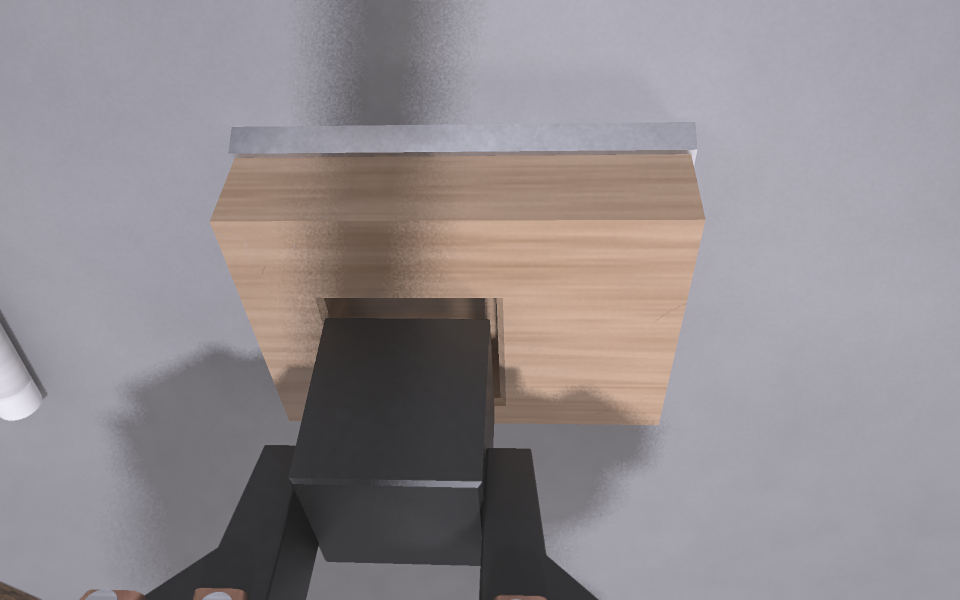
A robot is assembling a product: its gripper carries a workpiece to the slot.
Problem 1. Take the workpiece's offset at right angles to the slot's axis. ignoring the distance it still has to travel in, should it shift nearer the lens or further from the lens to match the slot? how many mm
further from the lens, 0.8 mm
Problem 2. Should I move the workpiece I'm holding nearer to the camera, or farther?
I should move it farther.
